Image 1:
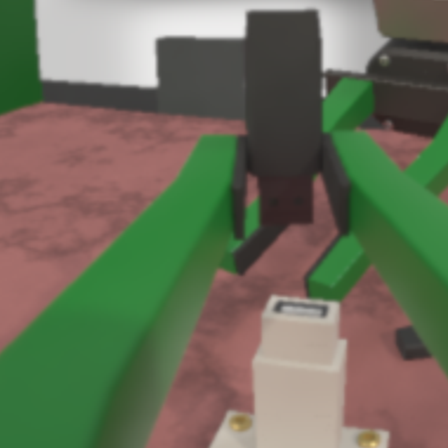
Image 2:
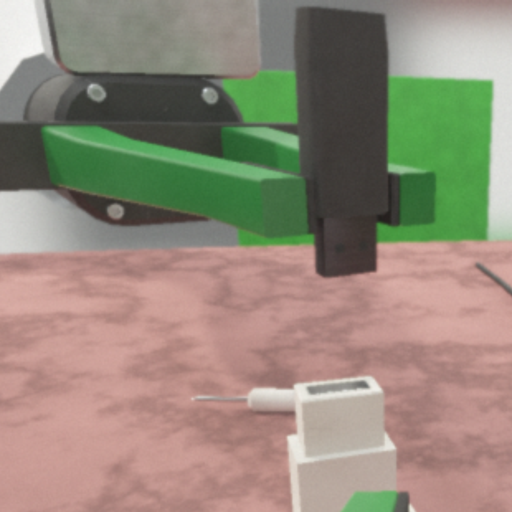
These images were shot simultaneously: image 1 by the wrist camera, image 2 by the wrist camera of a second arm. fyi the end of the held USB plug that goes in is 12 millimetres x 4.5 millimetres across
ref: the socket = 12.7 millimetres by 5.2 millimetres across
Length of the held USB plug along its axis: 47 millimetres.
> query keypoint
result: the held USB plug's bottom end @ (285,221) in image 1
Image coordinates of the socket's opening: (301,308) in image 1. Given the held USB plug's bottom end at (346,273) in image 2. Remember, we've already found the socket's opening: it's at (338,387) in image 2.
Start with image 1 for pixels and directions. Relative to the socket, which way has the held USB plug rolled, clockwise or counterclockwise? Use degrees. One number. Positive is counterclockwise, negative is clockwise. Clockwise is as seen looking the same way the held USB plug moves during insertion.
+16
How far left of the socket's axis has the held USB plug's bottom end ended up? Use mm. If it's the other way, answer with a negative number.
+3.4
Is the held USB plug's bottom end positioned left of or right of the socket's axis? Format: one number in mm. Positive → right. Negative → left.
-3.4
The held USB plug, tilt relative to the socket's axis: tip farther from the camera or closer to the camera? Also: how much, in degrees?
2° closer
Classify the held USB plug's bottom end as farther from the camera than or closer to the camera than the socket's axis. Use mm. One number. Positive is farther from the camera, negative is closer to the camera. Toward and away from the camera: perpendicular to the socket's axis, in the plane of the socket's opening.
-1.0
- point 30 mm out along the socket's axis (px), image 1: (300,195)
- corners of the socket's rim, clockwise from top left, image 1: (277,300), (329,305), (325,317), (272,311)
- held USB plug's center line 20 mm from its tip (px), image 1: (284,135)
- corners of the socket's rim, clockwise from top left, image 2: (306,386), (364,380), (370,388), (310,395)
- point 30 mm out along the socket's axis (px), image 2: (331,245)
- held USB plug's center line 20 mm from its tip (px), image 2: (344,170)
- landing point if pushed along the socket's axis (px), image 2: (351,383)
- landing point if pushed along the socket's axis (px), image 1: (286,311)
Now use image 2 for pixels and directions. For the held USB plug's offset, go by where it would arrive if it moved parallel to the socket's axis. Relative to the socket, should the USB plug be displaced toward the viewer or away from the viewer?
Toward the viewer
